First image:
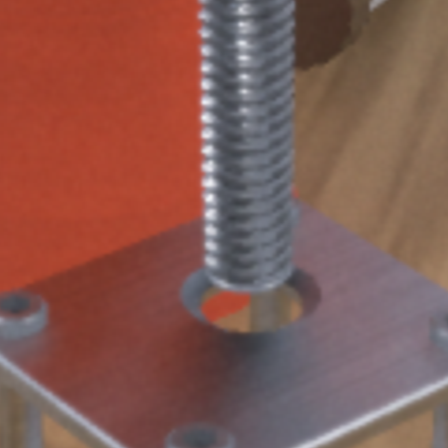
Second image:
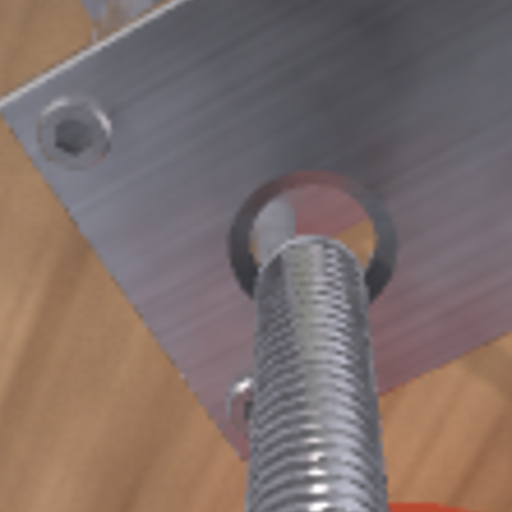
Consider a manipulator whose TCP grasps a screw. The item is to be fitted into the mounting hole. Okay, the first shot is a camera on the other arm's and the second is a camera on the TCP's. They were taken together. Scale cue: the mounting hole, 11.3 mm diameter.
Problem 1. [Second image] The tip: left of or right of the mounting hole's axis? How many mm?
0 mm
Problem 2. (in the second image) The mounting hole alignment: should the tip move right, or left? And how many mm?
0 mm
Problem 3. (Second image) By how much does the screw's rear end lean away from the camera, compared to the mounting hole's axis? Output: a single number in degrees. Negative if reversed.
-2.1
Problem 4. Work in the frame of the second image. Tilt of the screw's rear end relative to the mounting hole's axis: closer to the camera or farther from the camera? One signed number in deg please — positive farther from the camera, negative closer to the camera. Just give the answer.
-2.1
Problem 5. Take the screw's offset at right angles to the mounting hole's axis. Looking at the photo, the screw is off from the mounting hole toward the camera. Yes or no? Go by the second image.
No
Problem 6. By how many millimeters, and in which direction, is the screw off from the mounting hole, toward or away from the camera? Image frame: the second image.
3 mm away from the camera
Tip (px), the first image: (248, 271)
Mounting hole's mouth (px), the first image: (251, 293)
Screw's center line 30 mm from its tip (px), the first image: (247, 29)
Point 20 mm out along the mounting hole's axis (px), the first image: (252, 132)
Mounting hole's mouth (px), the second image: (313, 248)
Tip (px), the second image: (311, 282)
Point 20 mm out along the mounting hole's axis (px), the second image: (311, 359)
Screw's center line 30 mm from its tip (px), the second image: (315, 457)
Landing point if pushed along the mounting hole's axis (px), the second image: (311, 275)
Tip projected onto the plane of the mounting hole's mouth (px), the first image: (248, 280)
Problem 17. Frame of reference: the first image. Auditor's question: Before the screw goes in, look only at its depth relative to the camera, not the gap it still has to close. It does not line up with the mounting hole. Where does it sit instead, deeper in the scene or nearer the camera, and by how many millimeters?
Deeper in the scene, 3 mm
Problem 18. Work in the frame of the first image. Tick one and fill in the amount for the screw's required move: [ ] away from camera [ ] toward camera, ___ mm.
Toward camera, 3 mm
